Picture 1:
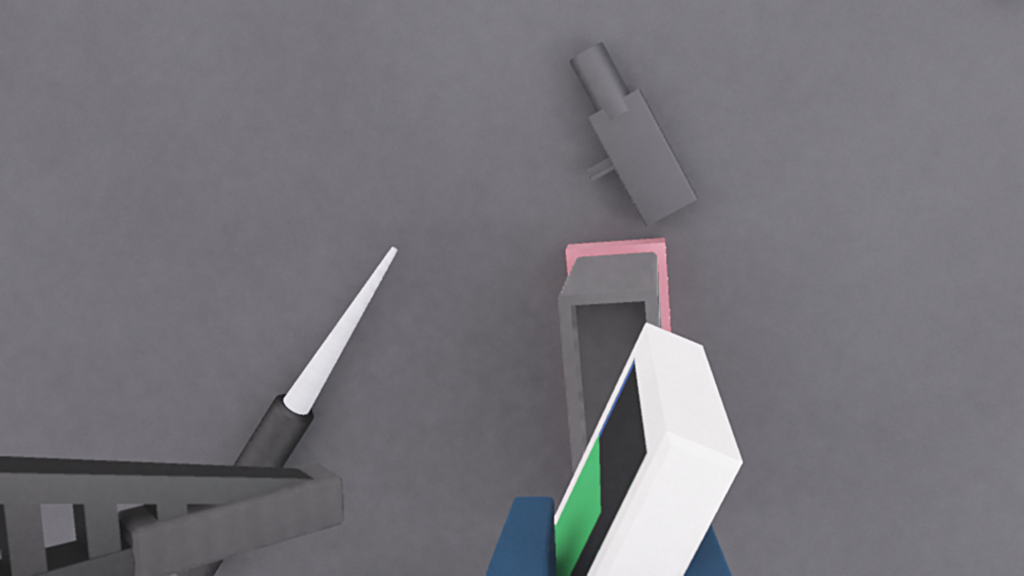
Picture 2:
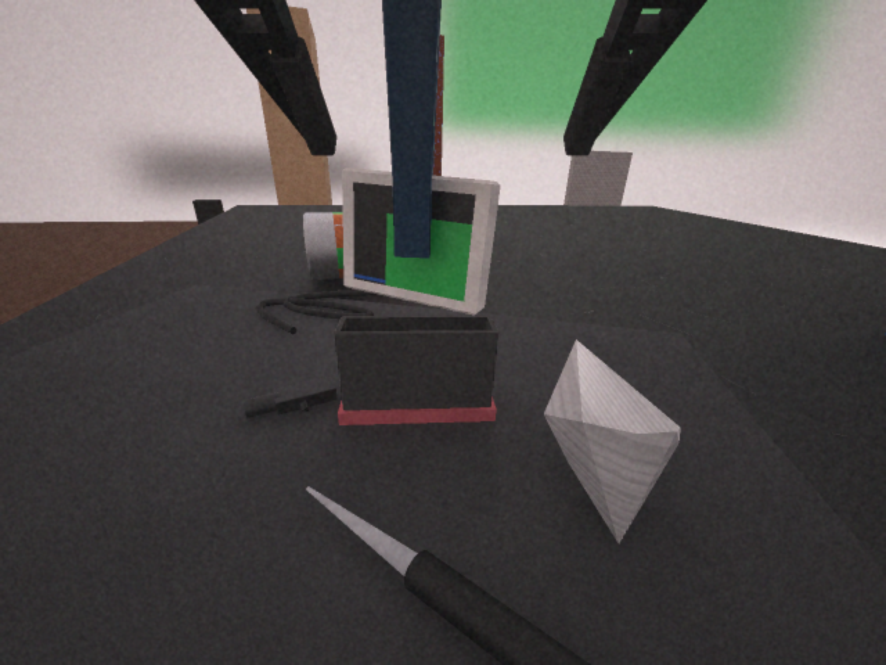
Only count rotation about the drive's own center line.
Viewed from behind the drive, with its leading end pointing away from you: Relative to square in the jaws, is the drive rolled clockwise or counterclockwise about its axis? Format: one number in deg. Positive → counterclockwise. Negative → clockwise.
-25
